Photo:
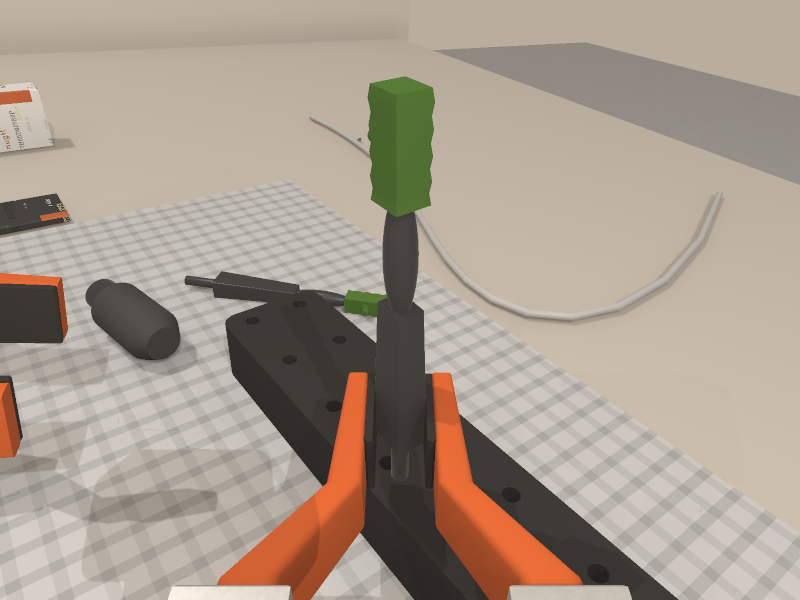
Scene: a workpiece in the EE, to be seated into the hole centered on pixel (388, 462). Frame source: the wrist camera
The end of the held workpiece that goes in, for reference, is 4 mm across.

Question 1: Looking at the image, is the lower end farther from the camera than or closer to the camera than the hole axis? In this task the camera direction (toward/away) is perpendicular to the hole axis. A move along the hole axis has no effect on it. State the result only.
closer

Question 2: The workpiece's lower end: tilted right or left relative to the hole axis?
right

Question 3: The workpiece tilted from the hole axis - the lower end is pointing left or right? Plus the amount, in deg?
2 deg right

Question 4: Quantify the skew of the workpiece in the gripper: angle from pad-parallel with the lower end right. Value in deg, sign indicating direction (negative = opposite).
0

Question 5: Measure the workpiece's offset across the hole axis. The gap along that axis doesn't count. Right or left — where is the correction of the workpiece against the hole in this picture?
Left

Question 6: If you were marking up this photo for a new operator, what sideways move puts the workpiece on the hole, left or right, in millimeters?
Left, 3.0 mm

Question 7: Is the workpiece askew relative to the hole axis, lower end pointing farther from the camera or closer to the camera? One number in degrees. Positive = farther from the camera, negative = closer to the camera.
+3

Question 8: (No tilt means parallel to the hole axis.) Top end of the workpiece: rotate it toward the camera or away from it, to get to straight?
Away
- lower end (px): [399, 474]
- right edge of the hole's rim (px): [397, 463]
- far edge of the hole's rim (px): [388, 455]
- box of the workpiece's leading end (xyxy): [391, 467, 408, 481]
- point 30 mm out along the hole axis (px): [392, 370]
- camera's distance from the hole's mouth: 15.3 cm
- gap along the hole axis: 6.7 mm
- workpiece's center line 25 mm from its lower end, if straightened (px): [405, 393]
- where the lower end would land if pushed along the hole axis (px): [398, 493]
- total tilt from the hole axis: 4 deg
